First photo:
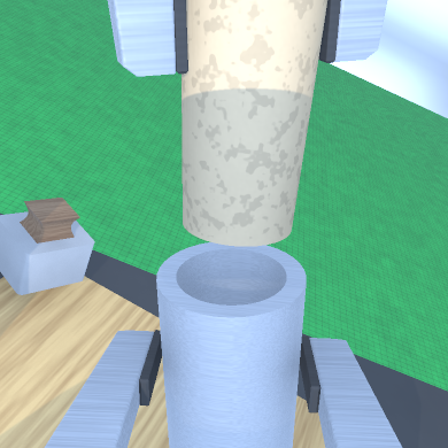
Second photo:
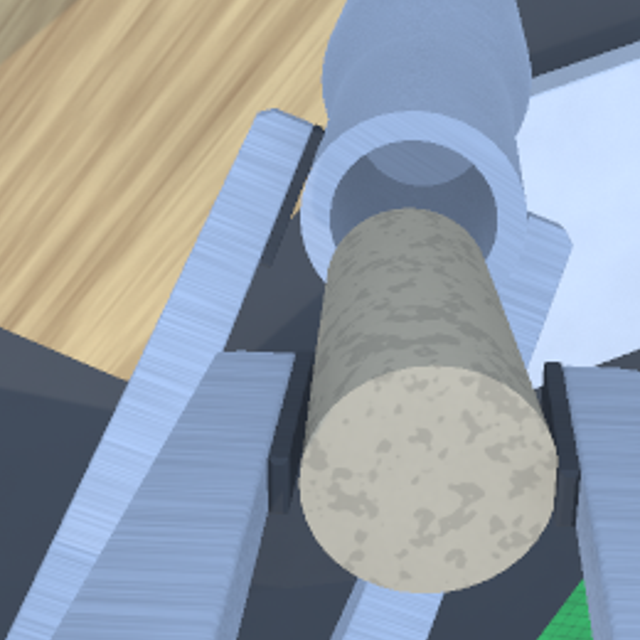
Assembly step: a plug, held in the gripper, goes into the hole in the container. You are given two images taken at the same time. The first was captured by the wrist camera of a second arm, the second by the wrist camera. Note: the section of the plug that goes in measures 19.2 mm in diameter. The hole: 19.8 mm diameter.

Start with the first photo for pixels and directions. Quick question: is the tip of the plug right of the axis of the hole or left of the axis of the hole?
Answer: Right

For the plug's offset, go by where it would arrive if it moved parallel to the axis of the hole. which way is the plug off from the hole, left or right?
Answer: right

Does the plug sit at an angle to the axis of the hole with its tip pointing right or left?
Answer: Left

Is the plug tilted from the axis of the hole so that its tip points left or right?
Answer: Left

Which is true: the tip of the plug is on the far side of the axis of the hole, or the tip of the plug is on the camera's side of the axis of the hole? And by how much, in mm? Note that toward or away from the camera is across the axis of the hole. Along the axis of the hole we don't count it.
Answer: 3 mm to the camera's side

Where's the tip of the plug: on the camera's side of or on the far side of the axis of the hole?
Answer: Camera's side

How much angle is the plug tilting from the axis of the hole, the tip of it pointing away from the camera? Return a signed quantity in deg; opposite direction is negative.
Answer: -3

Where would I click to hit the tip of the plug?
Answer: (237, 223)

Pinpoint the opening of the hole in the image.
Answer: (231, 274)

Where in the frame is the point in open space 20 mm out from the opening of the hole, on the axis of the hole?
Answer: (231, 167)

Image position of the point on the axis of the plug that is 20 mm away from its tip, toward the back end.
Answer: (246, 97)

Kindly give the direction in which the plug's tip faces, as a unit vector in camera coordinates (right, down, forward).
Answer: [-0.06, 0.87, 0.48]

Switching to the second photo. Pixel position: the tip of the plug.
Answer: (407, 285)

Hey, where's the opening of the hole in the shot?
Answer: (413, 221)

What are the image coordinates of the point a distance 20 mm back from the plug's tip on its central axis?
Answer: (416, 363)

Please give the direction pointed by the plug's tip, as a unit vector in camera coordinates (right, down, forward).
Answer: [-0.07, -0.34, 0.94]

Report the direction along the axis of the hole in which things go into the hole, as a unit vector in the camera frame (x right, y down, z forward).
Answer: [0.01, -0.37, 0.93]

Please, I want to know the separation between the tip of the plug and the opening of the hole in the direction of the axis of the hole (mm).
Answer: 12

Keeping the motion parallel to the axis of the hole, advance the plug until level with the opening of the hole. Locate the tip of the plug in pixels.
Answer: (411, 246)

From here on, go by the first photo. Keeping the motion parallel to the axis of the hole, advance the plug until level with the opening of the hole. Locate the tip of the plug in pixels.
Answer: (236, 283)

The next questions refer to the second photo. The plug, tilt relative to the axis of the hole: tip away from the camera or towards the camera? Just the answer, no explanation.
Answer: Away

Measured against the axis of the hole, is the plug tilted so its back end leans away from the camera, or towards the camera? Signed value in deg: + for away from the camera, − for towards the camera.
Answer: -2
